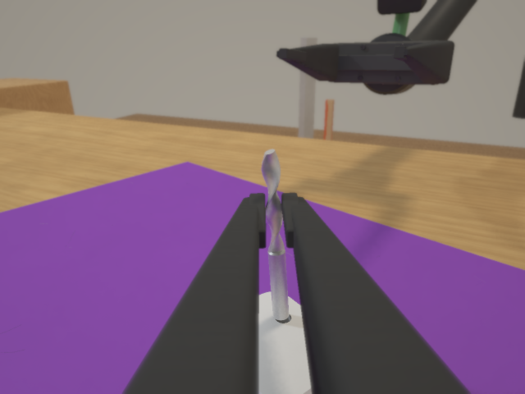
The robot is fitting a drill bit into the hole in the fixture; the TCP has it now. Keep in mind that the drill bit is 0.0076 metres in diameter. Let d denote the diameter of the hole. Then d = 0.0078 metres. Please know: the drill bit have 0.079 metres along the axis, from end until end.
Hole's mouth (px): [283, 317]
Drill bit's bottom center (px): [281, 316]
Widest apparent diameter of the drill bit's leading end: 13 px
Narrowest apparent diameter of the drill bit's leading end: 9 px
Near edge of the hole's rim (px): [283, 323]
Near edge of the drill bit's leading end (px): [281, 320]
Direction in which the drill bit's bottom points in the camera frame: [0.07, 0.92, 0.38]
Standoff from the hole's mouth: 1.2 mm
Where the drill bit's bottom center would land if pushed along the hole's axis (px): [281, 318]
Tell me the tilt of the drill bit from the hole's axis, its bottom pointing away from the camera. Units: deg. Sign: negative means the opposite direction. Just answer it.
0
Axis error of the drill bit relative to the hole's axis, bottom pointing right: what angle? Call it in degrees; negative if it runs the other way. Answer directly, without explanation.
4
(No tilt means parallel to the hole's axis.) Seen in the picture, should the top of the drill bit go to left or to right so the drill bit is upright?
right
